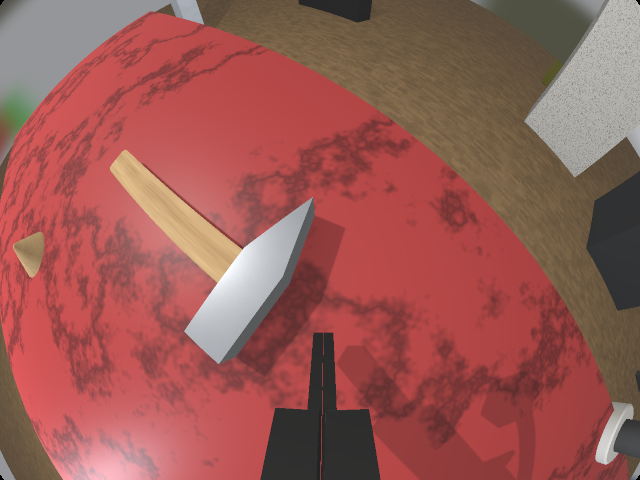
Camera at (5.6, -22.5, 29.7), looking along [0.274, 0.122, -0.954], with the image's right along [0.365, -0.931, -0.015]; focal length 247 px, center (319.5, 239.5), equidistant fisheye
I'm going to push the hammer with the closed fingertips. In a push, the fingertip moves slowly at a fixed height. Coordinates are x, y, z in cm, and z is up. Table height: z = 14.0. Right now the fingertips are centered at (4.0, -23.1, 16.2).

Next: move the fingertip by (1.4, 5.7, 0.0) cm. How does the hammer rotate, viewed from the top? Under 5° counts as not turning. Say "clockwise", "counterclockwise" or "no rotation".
no rotation

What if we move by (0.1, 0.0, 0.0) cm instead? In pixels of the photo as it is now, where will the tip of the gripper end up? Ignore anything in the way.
(324, 342)

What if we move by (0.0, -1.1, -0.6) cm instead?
(341, 349)
